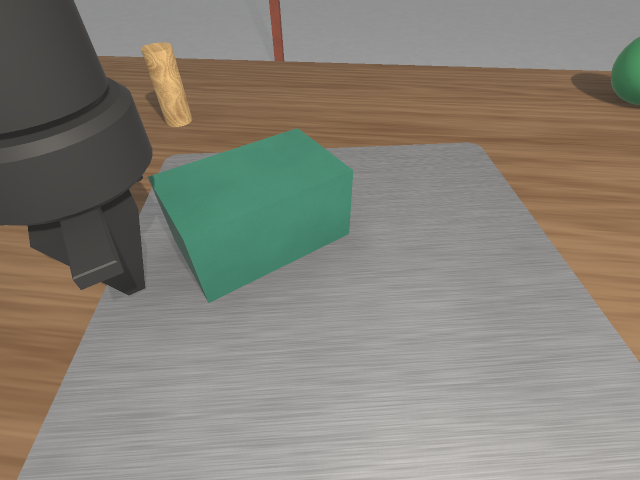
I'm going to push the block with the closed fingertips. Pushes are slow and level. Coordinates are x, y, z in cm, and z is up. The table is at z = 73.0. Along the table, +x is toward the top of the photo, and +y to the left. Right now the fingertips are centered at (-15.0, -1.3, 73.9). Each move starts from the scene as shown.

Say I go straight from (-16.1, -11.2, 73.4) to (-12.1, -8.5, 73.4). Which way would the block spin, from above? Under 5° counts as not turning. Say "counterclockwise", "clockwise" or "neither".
neither

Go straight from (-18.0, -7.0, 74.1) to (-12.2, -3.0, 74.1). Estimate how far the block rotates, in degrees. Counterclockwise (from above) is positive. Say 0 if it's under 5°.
-49

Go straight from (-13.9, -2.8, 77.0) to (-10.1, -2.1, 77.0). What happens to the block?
It slides, and turns clockwise by about 15° (seen from above).
